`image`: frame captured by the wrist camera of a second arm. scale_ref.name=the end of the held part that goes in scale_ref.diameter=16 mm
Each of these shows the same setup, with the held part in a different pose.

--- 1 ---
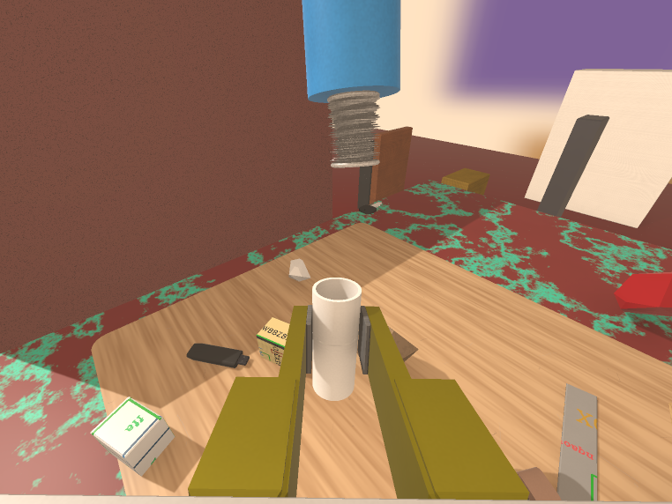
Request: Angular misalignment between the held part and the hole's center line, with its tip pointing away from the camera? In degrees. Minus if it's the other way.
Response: -4
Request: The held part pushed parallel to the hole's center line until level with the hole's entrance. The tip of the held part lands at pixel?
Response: (347, 297)

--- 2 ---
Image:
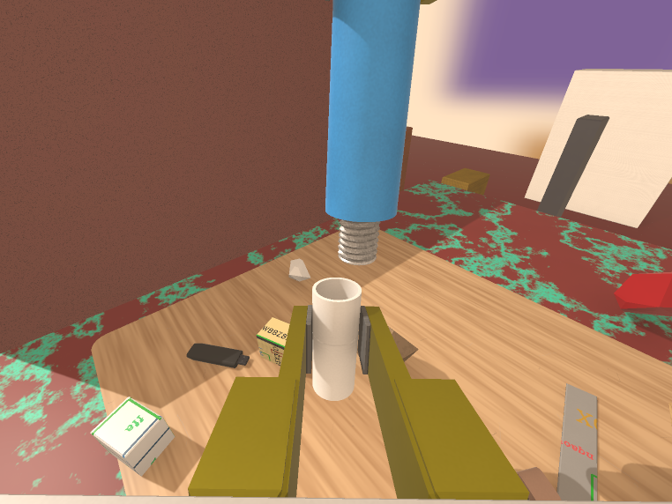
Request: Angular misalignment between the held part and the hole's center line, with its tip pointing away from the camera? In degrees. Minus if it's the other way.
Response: +2
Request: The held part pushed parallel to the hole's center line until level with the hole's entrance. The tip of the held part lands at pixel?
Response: (355, 282)

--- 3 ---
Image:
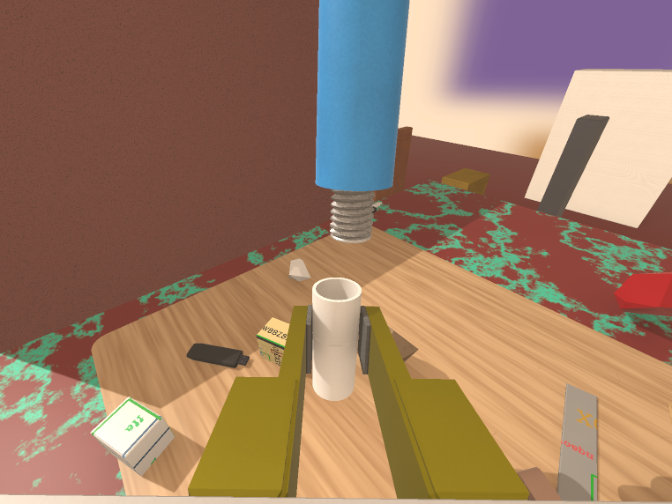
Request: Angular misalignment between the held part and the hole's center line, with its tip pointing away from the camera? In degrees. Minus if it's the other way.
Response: 0
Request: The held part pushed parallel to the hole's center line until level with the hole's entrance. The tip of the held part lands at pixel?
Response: (347, 288)

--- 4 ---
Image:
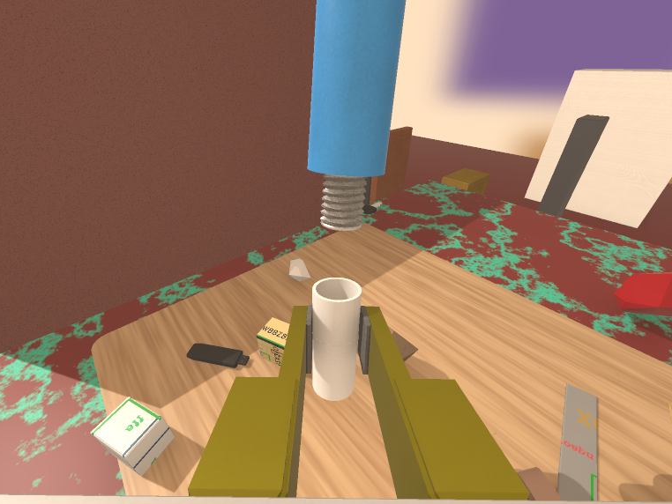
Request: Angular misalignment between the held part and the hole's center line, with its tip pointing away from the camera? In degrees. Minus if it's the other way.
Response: -1
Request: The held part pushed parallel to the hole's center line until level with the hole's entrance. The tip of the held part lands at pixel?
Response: (338, 286)
